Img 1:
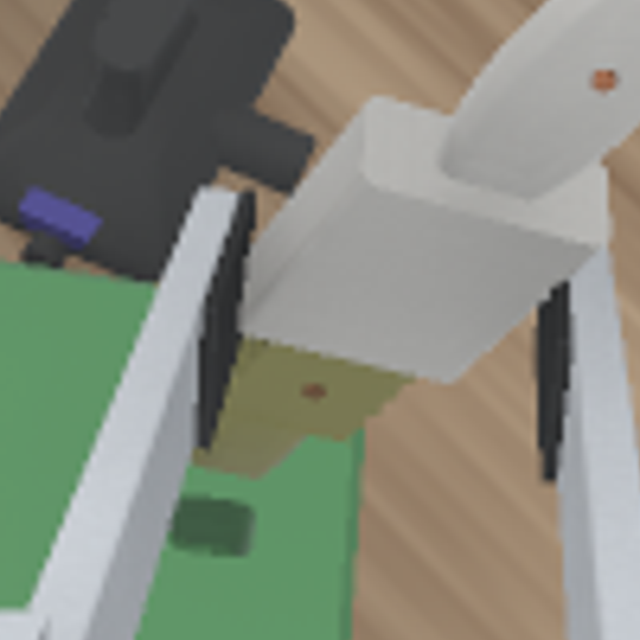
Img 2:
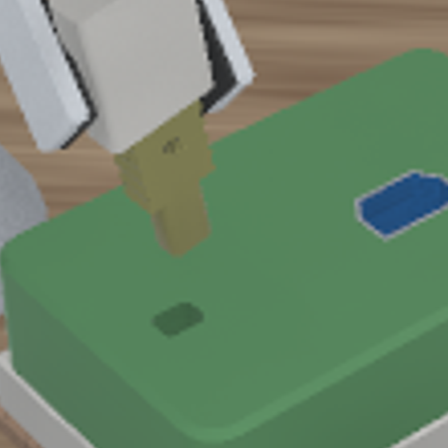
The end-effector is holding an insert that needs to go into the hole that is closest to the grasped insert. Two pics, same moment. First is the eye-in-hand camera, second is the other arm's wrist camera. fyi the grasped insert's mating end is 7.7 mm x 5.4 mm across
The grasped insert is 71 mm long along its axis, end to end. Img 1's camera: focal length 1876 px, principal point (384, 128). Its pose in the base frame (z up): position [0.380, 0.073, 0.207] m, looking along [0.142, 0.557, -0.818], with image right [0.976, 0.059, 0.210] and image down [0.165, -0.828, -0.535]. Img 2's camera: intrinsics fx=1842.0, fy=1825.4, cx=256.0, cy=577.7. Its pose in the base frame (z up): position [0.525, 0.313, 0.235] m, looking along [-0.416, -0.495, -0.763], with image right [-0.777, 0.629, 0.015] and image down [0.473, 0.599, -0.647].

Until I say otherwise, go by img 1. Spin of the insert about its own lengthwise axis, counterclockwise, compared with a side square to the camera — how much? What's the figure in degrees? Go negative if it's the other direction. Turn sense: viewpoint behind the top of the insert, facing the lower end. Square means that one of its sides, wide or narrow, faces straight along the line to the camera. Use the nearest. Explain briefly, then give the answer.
Across its lower end, its midline runs from (186, 436) to (270, 454)
Square to the camera, that would run from (197, 414) to (261, 476)
So it's rolled about 35° counterclockwise
Answer: 35
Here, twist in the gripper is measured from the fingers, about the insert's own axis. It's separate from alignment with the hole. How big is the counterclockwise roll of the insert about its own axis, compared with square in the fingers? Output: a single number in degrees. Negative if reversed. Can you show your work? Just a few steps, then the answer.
Across its lower end, its midline runs from (186, 436) to (270, 454)
Square in the fingers, that would run from (187, 434) to (270, 457)
So it's rolled about 3° counterclockwise
Answer: 3
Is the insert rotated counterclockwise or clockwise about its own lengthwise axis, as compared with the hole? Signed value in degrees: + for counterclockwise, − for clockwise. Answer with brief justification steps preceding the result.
Across its lower end, its midline runs from (186, 436) to (270, 454)
Matched to the hole, that would run from (187, 435) to (270, 455)
So it's rolled about 1° counterclockwise
Answer: 1
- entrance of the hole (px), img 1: (212, 526)
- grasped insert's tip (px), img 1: (229, 445)
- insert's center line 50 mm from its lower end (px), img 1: (494, 166)
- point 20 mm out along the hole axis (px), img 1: (244, 440)
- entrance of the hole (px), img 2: (178, 319)
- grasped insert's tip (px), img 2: (184, 237)
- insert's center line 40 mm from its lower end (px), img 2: (131, 31)
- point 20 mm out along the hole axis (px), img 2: (175, 218)
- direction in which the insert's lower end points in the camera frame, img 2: [0.14, 0.52, 0.84]
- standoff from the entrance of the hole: 16.5 mm
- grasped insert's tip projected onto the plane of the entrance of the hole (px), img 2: (186, 319)
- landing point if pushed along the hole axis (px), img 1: (203, 515)
